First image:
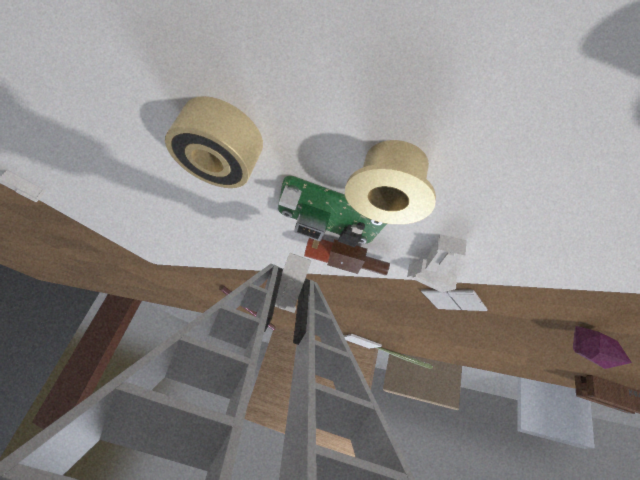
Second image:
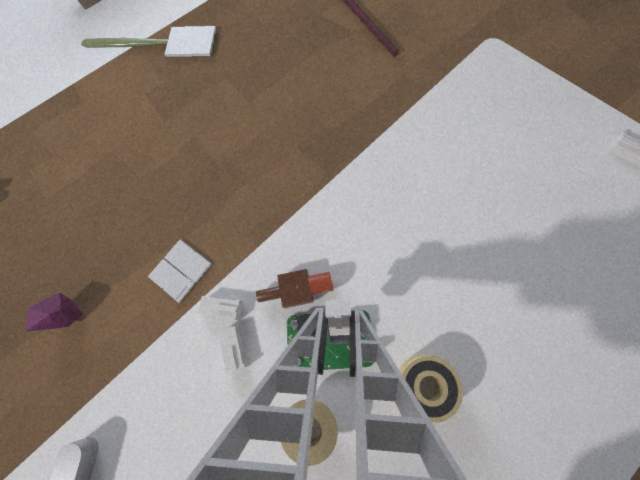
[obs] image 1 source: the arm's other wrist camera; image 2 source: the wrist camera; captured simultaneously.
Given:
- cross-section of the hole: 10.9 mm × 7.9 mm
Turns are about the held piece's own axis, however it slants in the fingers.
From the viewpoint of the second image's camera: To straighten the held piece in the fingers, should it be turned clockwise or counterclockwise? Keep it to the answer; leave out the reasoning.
Clockwise
